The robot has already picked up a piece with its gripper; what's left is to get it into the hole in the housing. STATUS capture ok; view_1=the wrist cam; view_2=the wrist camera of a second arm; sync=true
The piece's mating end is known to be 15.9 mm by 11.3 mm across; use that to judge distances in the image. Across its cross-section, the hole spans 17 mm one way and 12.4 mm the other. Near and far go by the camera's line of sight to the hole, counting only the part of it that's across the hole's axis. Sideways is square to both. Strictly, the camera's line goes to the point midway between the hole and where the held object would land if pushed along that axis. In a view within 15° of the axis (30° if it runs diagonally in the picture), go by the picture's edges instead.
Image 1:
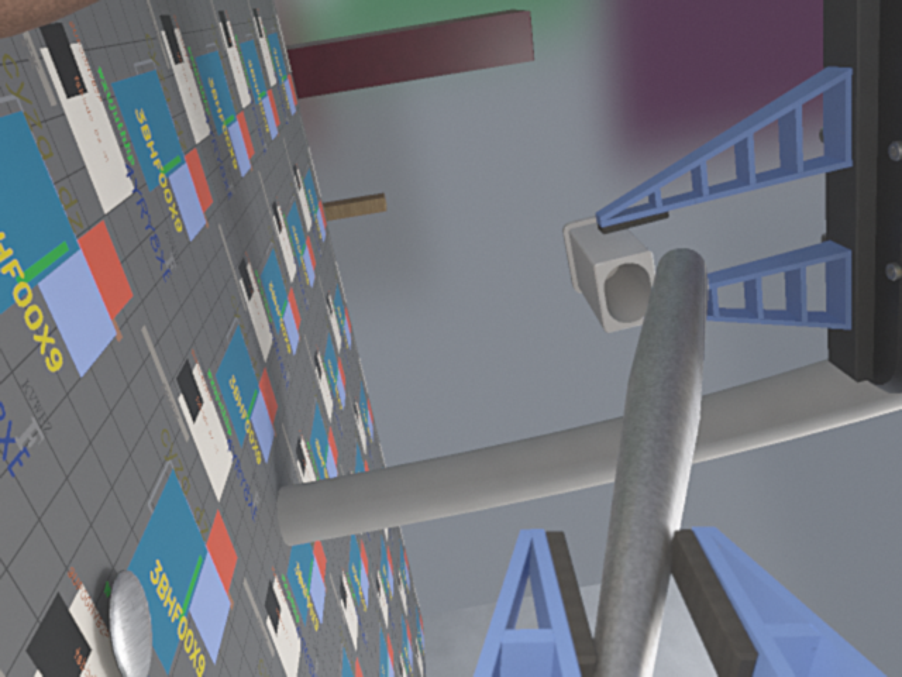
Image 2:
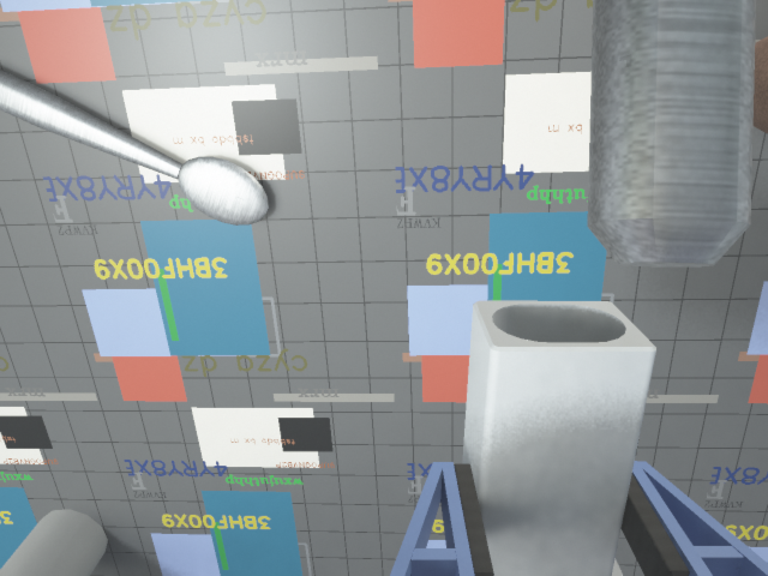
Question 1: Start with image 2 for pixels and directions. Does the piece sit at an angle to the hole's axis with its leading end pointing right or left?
right

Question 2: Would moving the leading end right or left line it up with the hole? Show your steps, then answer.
Leading end at (664, 264), hole at (557, 321)
Gap along the axis ≈ 11.6 mm
Pushed straight in, it lands at (645, 363)
Its miss has a component of 93.0 px right
Scale that way ≈ 8.76 px/mm
Offset = 93.0 / 8.76 = 10.6 mm
Final answer: left

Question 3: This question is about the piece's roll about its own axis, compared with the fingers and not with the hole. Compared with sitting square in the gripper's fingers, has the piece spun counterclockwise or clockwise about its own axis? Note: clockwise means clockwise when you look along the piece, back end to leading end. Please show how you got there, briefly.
Across its leading end, its midline runs from (620, 263) to (708, 266)
Square in the fingers, that would run from (616, 264) to (714, 265)
So it's rolled about 17° counterclockwise
Final answer: counterclockwise

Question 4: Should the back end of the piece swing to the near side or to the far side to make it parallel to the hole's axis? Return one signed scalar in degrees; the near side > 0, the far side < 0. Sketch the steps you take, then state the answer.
If it were straight, the piece would be seen about 74° from end-on
It's seen about 94° from end-on
Its back end leans 94 - 74 = 20° to the far side, so its leading end points to the near side
Final answer: 20

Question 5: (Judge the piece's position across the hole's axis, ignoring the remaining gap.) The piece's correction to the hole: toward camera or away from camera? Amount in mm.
Away from camera, 7.9 mm.

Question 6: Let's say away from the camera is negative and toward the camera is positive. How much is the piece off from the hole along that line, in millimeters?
+7.9 mm

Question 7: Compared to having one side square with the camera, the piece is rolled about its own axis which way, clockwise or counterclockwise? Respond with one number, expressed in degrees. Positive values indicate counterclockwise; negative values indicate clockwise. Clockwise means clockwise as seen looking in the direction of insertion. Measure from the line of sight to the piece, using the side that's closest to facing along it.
28
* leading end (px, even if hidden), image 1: (683, 273)
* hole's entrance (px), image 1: (628, 293)
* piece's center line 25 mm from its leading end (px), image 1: (676, 315)
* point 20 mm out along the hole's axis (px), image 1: (650, 322)
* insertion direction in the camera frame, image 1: [-0.04, -0.42, 0.91]
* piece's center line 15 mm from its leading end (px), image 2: (668, 122)
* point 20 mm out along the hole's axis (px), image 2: (577, 166)
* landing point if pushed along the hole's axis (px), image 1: (668, 259)
